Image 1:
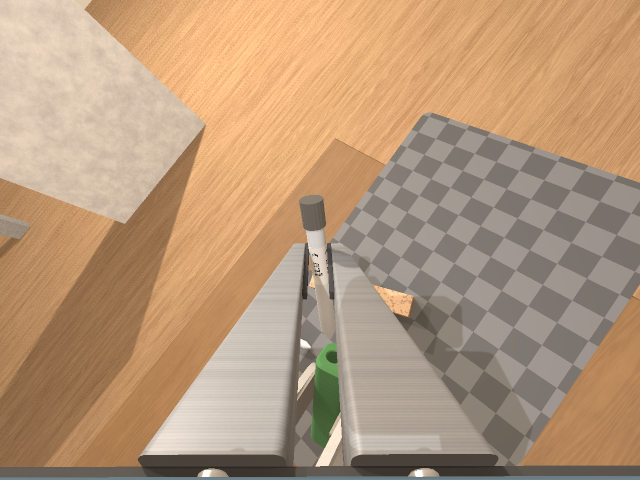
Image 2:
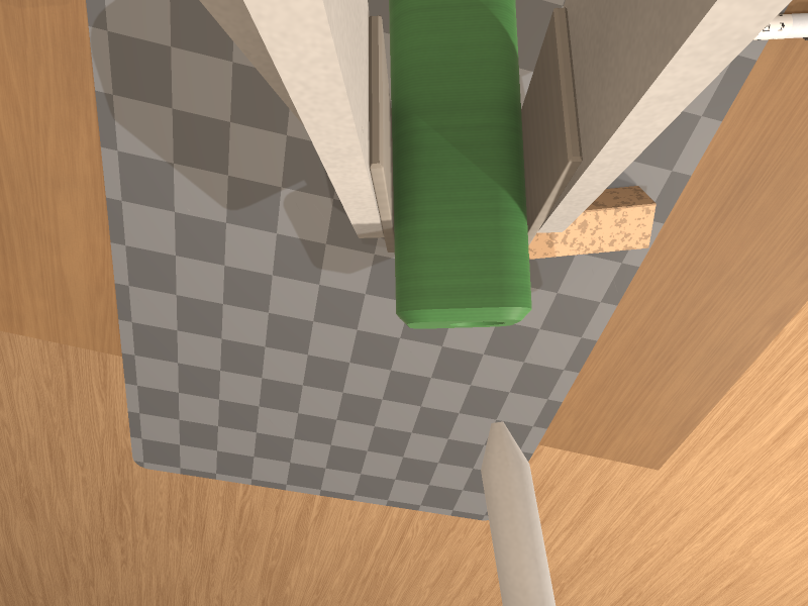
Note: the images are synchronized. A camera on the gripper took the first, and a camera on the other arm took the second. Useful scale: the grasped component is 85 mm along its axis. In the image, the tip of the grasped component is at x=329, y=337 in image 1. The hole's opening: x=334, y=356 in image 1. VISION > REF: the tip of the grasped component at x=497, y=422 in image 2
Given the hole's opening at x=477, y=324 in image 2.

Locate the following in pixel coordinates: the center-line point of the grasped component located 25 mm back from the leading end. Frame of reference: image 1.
x=325, y=305
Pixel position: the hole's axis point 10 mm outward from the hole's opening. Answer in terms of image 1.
x=335, y=344
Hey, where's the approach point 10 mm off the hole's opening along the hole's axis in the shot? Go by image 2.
x=479, y=378
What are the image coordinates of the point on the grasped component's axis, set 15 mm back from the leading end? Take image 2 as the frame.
x=513, y=514
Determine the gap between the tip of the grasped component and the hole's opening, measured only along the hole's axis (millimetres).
17.5
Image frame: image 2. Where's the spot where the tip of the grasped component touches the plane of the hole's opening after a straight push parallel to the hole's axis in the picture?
x=492, y=322
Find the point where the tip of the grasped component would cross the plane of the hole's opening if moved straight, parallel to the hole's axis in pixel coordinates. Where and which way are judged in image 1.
x=327, y=359
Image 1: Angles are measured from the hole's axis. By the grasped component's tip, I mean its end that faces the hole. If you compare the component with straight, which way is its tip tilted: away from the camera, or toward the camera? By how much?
Away from the camera, 5 degrees
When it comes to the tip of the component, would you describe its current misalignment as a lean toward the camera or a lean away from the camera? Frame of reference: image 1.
Away
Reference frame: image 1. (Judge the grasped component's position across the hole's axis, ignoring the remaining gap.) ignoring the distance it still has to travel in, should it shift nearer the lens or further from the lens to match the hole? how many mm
further from the lens, 2.7 mm
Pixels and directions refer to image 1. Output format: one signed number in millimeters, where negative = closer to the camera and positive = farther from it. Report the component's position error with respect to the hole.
-2.7
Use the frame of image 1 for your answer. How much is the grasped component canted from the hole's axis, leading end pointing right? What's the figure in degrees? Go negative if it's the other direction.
9
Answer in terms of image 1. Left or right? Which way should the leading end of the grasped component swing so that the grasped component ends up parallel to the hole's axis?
Left
